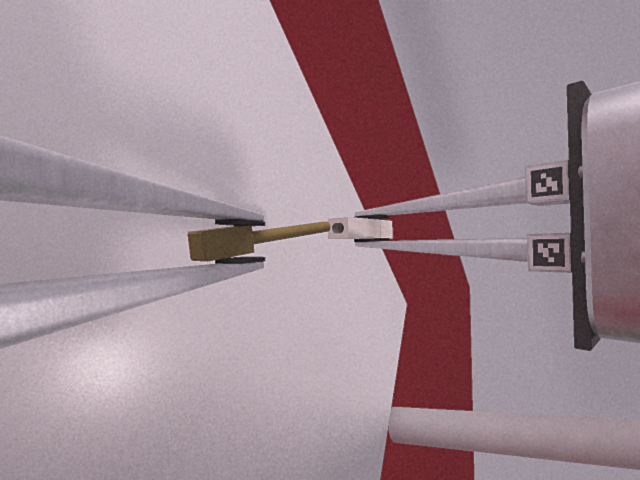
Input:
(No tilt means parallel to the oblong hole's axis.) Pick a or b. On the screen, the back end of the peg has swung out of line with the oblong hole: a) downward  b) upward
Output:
a

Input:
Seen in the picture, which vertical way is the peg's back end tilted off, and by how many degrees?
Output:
Down, 7°

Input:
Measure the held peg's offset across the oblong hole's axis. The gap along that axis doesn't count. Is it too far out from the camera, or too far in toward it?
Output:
Too far in toward the camera, 5 mm.

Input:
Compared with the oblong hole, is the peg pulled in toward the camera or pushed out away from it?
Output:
Pulled in

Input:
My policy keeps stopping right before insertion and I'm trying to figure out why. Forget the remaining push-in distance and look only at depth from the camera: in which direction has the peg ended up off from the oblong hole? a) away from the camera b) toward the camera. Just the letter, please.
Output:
b
